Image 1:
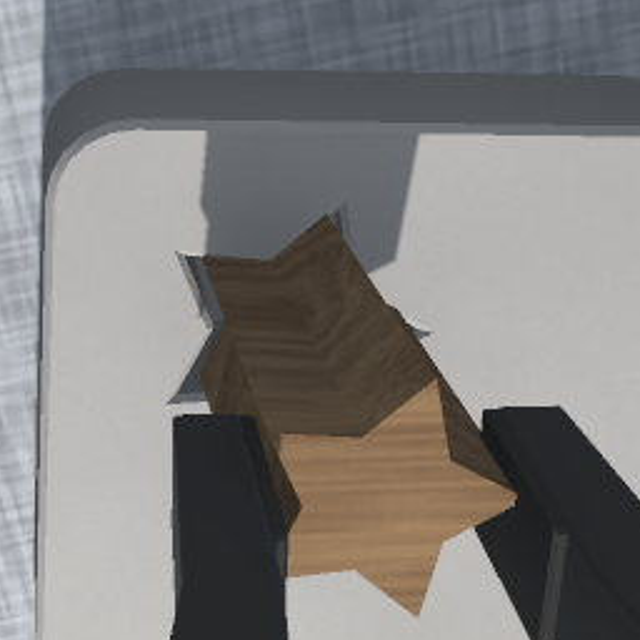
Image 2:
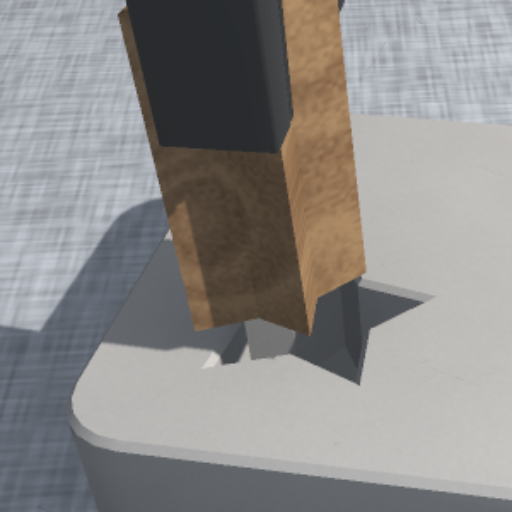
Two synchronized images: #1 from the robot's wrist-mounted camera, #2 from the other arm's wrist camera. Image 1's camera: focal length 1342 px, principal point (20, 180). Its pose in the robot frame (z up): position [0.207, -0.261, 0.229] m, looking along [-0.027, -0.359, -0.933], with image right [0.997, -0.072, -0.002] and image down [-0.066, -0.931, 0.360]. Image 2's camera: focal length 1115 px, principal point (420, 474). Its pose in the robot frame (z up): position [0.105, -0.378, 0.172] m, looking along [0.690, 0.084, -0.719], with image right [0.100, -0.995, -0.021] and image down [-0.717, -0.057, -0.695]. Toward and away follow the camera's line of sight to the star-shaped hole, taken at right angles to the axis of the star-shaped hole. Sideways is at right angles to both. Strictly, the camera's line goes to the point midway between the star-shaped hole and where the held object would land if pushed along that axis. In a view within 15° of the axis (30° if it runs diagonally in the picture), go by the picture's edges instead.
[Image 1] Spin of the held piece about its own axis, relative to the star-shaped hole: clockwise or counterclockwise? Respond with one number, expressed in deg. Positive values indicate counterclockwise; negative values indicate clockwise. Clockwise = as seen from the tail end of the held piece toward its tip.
3
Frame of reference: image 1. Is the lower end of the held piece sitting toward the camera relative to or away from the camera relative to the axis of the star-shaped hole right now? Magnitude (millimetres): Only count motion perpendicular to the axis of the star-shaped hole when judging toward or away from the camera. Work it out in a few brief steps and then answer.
Image 1: tip at (288, 312), star-shaped hole at (287, 330)
Image 2: tip at (271, 286), star-shaped hole at (308, 308)
Let g be the gap along the axis, d the offset away from image 1's camera, and s the offset to the right in image 1
s ≈ 0.9 mm
In image 1 it looks -2.1 mm out along the axis: 0.49 g + 0.87 d = -2.1
In image 2 it looks 3.7 mm out along the axis: 0.8 g + 0.06 d + 0.6 s = 3.7
Solving: g = 4.3 mm, d = -4.8 mm
Answer: Toward, 4.8 mm
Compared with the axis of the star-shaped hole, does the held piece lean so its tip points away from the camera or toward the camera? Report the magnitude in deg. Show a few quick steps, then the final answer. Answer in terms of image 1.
If it were straight, the held piece would be seen about 29° from end-on
It's seen about 27° from end-on
Its tail end leans 29 - 27 = 2° toward the camera, so its tip points away from the camera
Answer: Away, 2 deg
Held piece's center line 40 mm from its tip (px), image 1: (370, 479)
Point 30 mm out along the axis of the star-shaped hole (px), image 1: (337, 455)
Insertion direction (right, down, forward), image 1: [0.00, -0.36, 0.93]
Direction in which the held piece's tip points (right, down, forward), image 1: [-0.02, -0.32, 0.95]
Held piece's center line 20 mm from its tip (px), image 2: (249, 162)
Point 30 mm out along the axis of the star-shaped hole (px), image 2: (286, 123)
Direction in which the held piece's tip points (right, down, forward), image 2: [0.06, 0.71, 0.70]
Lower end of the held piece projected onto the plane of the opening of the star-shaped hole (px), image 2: (274, 310)
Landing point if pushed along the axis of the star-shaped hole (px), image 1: (282, 297)
